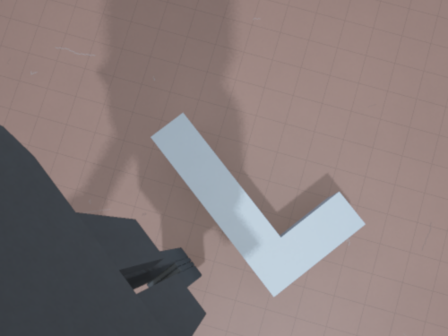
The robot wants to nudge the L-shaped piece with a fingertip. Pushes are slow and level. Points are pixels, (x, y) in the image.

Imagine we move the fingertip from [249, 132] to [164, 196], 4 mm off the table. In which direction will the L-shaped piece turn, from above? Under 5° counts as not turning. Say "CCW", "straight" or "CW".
CCW

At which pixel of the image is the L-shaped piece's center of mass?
[253, 212]
